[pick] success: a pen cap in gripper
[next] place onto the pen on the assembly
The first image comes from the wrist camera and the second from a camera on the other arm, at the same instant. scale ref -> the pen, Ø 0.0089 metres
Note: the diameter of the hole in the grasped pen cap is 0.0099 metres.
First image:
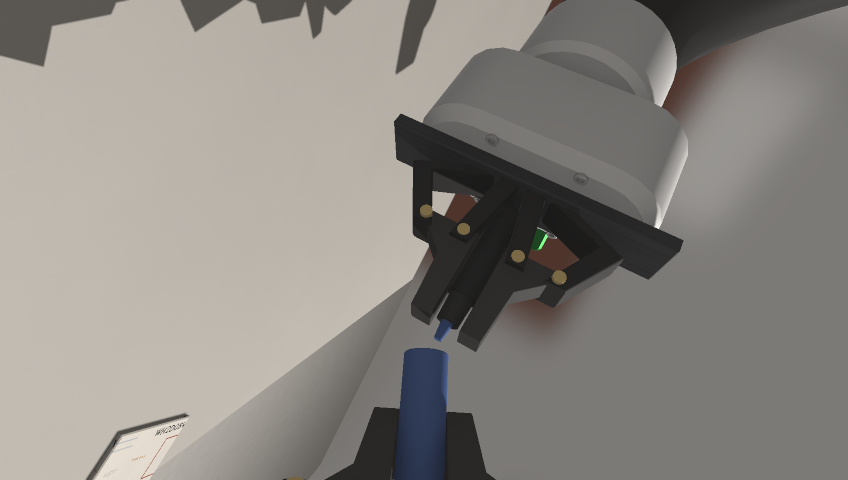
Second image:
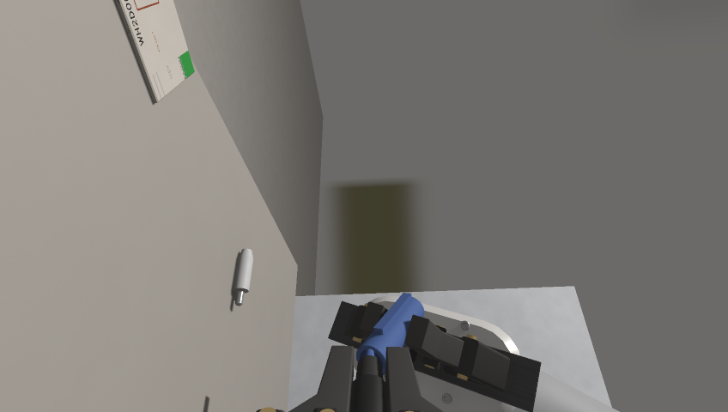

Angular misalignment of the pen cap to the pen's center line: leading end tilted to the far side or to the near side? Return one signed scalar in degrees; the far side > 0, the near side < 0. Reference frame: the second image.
0

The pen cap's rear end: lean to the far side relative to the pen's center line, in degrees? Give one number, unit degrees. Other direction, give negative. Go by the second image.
0

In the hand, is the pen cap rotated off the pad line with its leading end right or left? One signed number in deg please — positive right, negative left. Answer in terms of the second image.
0

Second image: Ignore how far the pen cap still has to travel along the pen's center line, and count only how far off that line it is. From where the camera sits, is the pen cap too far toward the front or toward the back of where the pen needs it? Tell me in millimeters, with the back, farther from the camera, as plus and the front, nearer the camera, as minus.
+11 mm

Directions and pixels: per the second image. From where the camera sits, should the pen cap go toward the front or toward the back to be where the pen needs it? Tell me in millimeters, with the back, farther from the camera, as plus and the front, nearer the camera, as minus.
-11 mm
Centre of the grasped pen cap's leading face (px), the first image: (426, 353)
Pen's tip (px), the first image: (437, 339)
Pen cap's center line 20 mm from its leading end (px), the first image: (422, 425)
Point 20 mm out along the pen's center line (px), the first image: (405, 394)
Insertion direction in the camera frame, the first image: [0.51, -0.75, 0.42]
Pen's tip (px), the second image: (369, 352)
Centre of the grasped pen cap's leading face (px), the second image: (371, 361)
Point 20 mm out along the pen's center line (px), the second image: (370, 318)
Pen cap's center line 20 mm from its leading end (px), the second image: (393, 332)
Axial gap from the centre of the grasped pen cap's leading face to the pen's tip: 8 mm
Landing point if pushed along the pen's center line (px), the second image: (370, 378)
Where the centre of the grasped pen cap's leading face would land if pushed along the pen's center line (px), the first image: (440, 329)

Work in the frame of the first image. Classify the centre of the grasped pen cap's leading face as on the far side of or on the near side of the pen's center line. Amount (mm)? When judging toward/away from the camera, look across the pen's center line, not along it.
11 mm to the near side

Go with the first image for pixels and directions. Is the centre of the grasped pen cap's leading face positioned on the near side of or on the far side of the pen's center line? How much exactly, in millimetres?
11 mm to the near side
